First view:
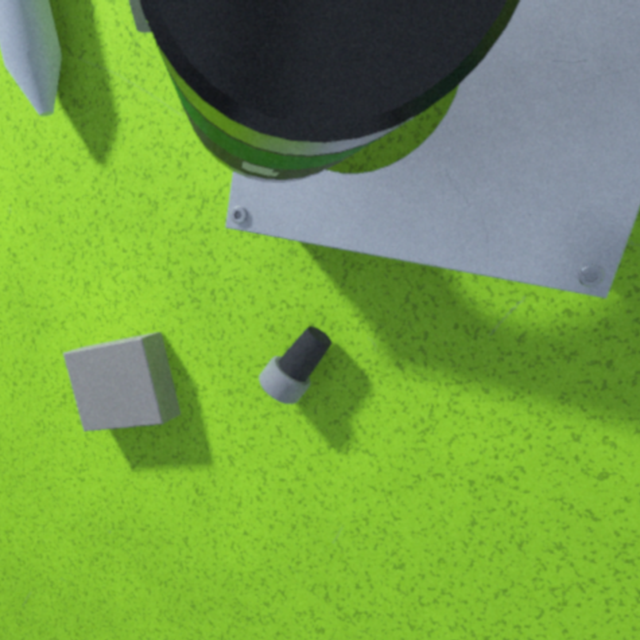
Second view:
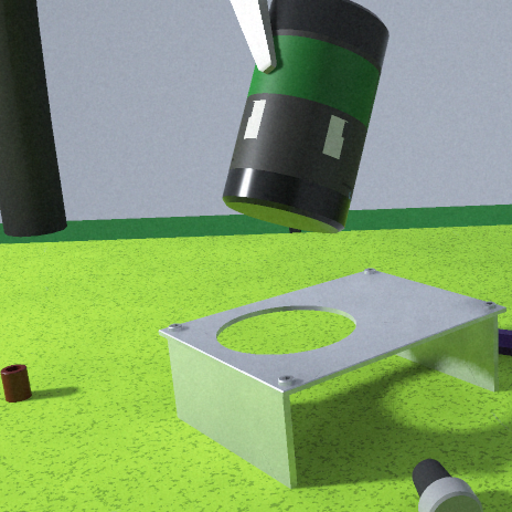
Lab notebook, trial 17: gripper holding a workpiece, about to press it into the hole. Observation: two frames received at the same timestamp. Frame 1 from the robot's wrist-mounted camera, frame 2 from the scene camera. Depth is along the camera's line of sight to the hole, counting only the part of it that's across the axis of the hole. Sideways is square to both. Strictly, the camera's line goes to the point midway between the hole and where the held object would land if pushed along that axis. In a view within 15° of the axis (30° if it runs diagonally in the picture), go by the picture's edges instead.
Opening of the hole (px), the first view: (360, 70)
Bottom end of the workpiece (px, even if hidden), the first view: (281, 77)
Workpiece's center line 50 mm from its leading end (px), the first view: (301, 14)
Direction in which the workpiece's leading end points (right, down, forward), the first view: [0.08, -0.27, 0.96]
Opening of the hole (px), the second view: (287, 328)
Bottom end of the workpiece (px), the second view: (282, 218)
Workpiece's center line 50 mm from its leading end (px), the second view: (310, 102)
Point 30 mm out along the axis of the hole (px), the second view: (281, 262)
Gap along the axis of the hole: 51 mm
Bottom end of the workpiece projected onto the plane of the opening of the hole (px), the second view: (292, 334)
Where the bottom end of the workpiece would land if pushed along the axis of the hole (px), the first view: (344, 100)

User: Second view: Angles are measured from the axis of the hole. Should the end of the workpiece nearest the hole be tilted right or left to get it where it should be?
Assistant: right

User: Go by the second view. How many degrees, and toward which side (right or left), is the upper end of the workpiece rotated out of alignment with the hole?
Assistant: 18° to the right

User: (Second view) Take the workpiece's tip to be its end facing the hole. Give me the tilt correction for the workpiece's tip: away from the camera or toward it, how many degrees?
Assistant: Away from the camera, 20°

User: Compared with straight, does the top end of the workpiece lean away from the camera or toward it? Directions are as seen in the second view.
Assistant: away

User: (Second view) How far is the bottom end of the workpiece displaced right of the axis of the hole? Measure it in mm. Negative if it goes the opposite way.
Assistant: 2

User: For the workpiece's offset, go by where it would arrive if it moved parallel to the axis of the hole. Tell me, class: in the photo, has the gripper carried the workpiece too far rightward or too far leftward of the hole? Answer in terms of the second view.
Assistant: It has carried it too far rightward.

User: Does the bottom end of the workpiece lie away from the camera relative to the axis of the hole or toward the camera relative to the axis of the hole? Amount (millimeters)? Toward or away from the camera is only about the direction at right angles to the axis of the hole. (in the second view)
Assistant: Toward, 9 mm

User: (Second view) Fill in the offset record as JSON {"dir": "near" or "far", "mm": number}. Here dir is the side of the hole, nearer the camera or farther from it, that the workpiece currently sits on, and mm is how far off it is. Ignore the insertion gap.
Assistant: {"dir": "near", "mm": 9}
